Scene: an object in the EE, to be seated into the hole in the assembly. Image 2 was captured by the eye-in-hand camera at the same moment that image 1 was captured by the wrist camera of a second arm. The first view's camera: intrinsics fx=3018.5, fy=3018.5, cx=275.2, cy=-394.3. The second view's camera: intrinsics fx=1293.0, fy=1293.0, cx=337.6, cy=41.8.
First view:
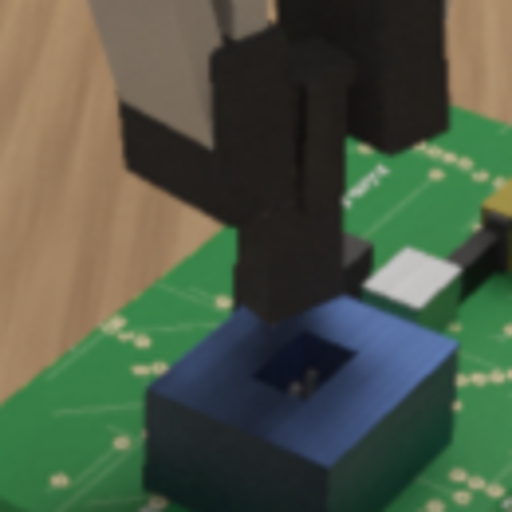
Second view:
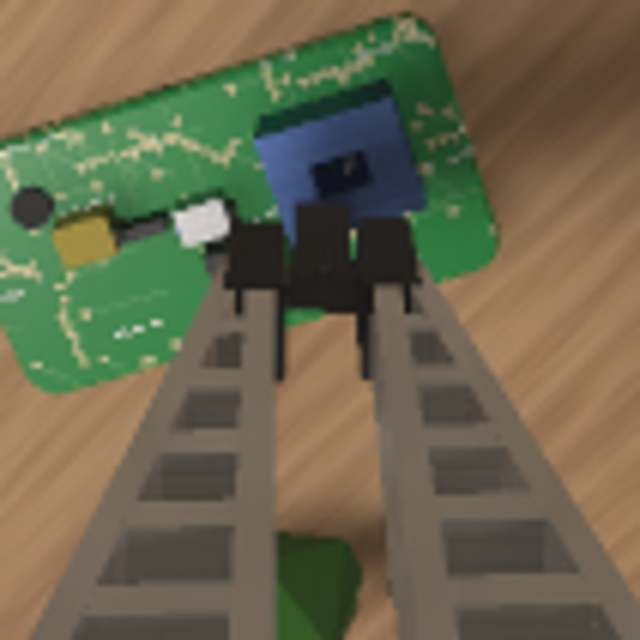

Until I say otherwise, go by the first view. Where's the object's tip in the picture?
(289,300)

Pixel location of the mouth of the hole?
(304,364)

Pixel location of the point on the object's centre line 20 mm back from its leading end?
(291,97)

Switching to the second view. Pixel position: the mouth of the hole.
(341,174)

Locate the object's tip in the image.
(320,217)

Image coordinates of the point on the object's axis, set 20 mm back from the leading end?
(321,281)

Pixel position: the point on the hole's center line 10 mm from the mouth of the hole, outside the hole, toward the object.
(341,201)

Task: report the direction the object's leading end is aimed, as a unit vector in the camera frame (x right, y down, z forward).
[-0.02, -0.30, 0.95]

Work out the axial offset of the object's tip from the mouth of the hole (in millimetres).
1.9 mm

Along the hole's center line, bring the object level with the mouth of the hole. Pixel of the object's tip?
(320,212)

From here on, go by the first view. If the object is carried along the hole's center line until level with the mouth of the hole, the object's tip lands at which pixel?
(288,319)

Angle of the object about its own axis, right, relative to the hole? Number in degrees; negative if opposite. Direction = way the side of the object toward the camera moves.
-23

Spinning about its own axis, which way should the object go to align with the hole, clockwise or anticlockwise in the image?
It should go anticlockwise.

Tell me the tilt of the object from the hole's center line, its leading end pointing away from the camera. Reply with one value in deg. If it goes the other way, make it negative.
0

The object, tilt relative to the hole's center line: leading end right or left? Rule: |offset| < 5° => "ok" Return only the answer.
ok

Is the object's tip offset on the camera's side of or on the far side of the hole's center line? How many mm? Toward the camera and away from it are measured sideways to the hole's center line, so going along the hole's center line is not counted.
far side, 6.6 mm

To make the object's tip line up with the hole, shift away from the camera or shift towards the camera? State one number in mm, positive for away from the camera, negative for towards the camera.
-6.6
